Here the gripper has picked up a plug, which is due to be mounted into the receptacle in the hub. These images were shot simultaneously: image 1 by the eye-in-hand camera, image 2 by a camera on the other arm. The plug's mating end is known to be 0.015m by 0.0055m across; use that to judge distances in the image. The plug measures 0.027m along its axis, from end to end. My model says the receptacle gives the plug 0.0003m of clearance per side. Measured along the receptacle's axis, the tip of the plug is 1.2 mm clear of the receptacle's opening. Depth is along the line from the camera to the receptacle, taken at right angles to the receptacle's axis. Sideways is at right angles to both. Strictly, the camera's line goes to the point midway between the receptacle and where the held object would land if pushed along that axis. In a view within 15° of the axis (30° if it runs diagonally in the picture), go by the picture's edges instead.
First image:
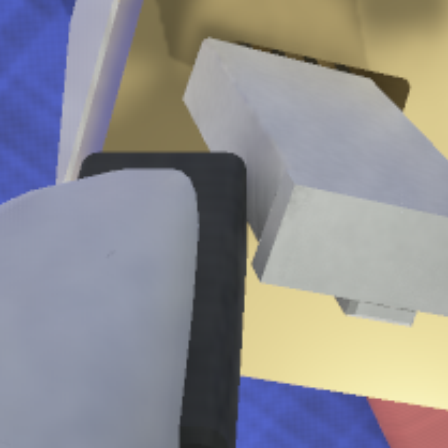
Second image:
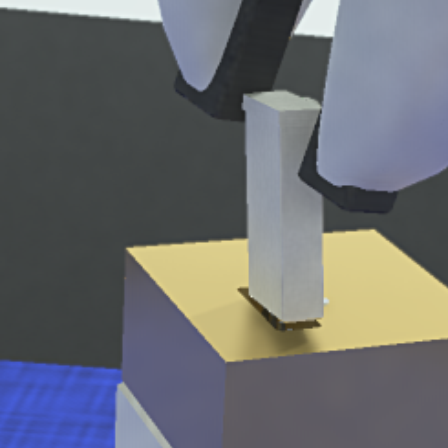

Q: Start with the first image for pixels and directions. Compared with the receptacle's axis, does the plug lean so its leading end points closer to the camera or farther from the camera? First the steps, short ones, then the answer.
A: If it were straight, the plug would be seen about 23° from end-on
It's seen about 27° from end-on
Its back end leans 27 - 23 = 4° farther from the camera, so its leading end points closer to the camera
Answer: Closer

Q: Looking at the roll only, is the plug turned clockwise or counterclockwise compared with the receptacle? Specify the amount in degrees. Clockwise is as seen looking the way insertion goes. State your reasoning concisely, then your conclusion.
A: Across its leading end, its midline runs from (267, 121) to (290, 57)
Matched to the receptacle, that would run from (270, 122) to (288, 56)
So it's rolled about 4° clockwise
Answer: Clockwise, 4°

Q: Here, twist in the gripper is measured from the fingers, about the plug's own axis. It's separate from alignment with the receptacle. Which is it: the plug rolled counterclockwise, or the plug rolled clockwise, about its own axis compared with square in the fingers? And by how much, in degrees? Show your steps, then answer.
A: Across its leading end, its midline runs from (267, 121) to (290, 57)
Square in the fingers, that would run from (279, 122) to (279, 56)
So it's rolled about 20° clockwise
Answer: Clockwise, 20°

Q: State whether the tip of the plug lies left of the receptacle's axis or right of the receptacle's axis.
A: Left

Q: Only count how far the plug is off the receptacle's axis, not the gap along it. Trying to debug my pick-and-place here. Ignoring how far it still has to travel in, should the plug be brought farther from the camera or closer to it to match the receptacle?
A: Farther

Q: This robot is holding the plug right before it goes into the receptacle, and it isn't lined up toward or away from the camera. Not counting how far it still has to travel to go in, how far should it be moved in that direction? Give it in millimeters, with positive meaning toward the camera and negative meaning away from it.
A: -2.1 mm

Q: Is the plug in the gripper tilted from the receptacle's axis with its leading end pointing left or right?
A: Left

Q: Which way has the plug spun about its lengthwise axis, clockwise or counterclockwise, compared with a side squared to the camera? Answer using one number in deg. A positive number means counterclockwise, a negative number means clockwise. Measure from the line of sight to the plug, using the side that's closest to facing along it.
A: +36
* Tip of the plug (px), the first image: (279, 89)
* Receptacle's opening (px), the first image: (312, 95)
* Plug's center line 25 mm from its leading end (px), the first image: (395, 245)
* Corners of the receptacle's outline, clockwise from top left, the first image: (229, 39), (412, 80), (391, 150), (209, 111)
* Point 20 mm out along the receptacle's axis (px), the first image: (365, 212)
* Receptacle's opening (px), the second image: (278, 307)
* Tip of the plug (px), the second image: (285, 307)
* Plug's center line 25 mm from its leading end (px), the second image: (282, 112)
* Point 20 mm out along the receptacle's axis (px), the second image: (287, 158)
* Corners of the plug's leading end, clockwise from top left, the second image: (248, 295), (288, 292), (324, 319), (282, 323)
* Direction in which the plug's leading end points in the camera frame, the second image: [-0.01, 0.98, 0.20]
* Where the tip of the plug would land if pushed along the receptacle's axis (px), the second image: (285, 315)
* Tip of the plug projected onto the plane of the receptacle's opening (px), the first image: (277, 84)
